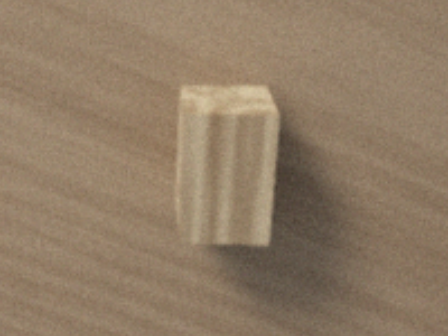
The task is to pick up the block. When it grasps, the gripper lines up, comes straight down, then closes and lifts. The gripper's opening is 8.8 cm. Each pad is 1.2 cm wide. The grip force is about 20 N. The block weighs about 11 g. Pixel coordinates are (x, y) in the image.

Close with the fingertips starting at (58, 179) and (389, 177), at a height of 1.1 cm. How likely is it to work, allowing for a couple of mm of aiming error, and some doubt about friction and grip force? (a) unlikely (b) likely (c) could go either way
b
